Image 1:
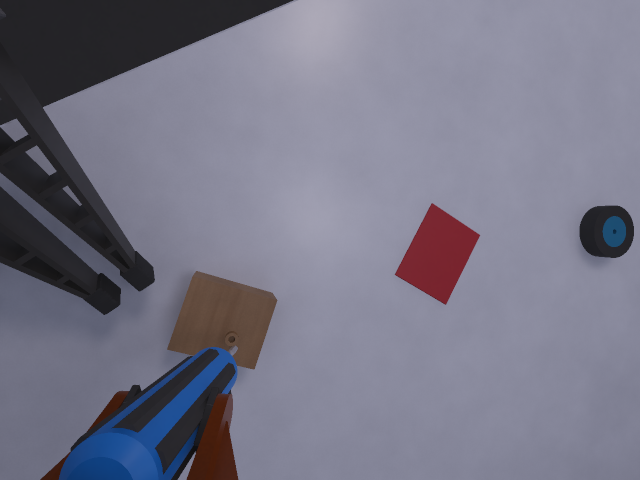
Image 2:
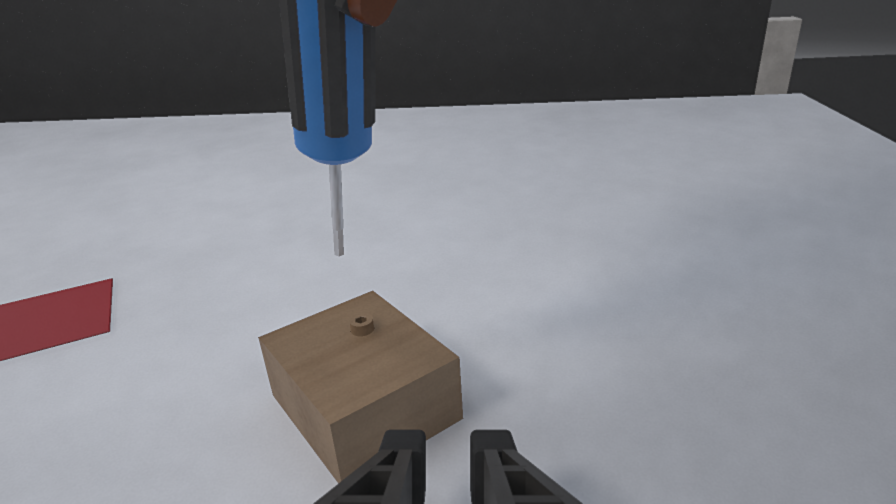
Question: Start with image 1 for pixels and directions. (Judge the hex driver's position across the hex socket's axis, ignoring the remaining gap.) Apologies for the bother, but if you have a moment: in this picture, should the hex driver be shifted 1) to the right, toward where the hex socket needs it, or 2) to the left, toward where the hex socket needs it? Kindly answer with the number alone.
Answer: 2
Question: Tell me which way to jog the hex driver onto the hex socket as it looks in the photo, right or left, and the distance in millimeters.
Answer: Left, 1.5 millimeters
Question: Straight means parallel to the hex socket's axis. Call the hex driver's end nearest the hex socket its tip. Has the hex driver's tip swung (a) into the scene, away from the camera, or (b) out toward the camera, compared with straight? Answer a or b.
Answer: a
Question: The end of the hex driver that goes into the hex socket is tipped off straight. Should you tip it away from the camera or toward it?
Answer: toward
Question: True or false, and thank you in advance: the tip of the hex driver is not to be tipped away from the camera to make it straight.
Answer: True
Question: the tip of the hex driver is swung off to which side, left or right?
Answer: right
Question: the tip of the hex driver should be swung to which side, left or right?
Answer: left
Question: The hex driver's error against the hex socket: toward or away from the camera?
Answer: Toward
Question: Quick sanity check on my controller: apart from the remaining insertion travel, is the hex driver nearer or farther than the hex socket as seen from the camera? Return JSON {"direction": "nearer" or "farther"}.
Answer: {"direction": "nearer"}
